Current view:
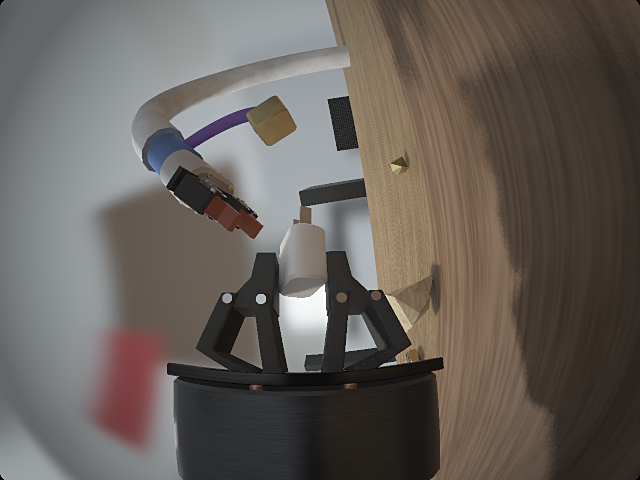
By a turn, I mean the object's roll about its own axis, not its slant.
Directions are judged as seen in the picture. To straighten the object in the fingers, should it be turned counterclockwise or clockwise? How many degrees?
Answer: 19.3° counterclockwise
